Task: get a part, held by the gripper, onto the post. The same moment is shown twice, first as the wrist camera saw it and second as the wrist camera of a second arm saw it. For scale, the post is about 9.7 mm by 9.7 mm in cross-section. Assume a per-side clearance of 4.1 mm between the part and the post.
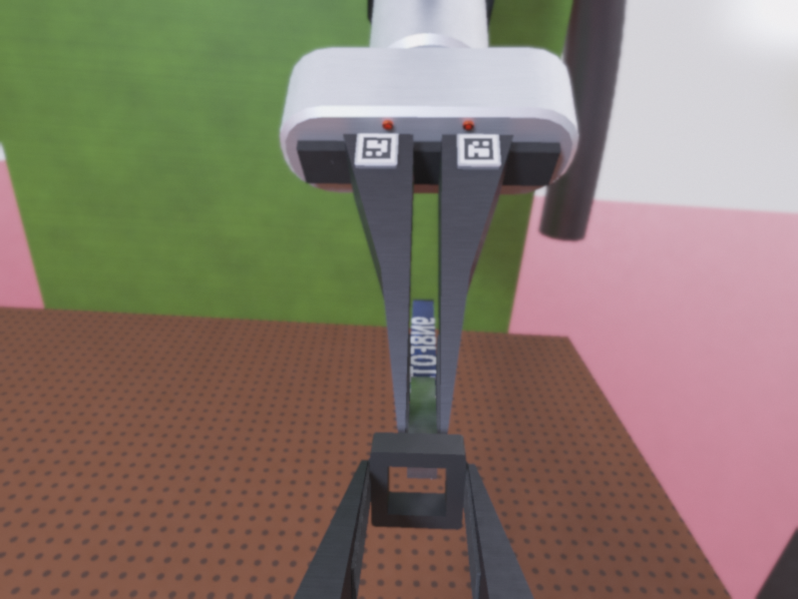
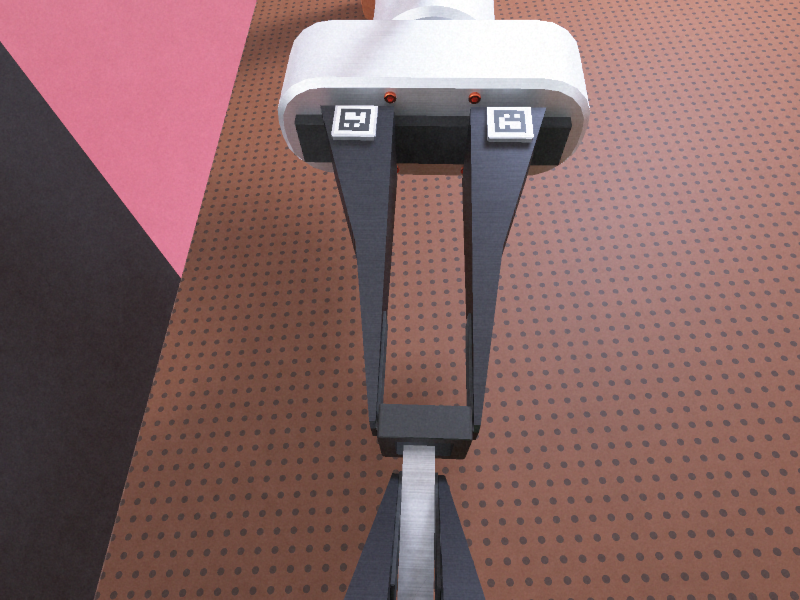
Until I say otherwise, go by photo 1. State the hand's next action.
It's lined up and straight, so push it straight on.

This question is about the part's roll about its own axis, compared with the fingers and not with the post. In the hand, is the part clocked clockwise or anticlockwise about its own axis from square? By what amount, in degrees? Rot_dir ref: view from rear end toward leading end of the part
0 deg
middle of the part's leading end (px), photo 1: (417, 469)
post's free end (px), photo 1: (422, 466)
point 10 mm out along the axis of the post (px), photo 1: (422, 488)
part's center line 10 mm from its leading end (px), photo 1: (417, 491)
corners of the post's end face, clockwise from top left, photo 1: (407, 453), (437, 454), (436, 479), (406, 478)
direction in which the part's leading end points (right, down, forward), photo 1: [0.04, -0.35, 0.93]
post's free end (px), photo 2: (419, 448)
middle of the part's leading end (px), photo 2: (423, 449)
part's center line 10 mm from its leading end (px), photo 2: (424, 418)
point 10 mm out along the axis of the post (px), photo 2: (419, 417)
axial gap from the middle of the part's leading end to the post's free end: 0 mm
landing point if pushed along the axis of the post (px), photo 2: (423, 449)
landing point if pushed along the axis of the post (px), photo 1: (417, 469)
